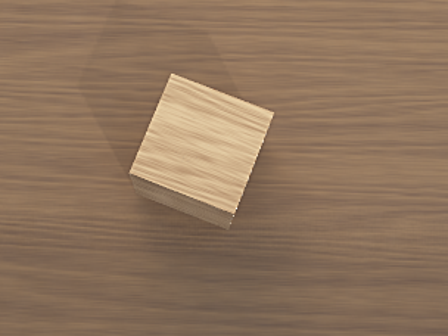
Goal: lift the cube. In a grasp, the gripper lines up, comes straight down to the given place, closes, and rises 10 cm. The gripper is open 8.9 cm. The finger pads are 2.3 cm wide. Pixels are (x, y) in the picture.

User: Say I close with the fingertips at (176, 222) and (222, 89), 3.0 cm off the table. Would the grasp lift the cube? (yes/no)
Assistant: yes
